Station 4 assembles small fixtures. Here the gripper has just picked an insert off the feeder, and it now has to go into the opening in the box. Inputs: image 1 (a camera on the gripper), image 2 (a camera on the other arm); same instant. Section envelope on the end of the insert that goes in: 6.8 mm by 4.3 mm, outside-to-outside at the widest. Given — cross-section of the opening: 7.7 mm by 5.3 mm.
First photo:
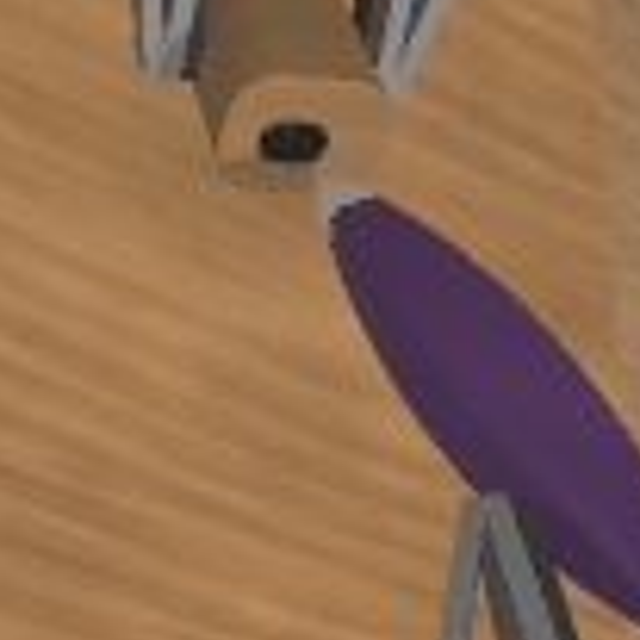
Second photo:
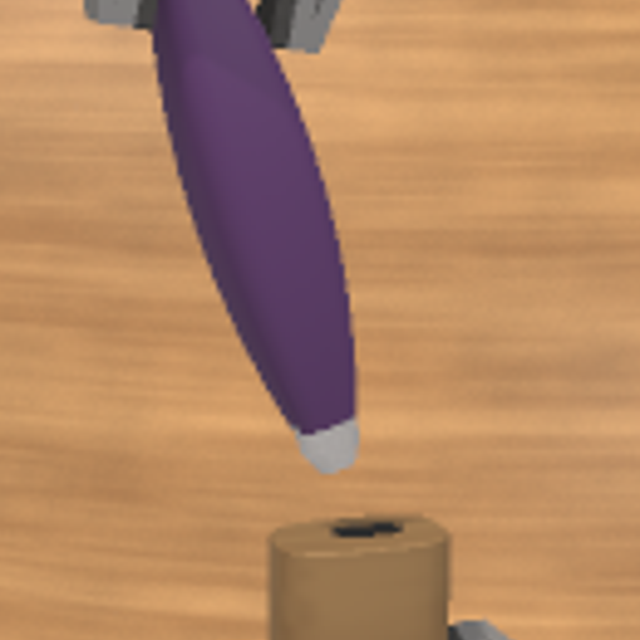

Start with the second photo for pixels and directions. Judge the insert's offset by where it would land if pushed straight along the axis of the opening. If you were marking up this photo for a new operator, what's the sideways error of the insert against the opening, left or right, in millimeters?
Left, 3.2 mm
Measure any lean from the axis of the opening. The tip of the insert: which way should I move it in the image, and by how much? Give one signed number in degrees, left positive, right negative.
14.9°
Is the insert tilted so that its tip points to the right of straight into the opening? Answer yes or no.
yes
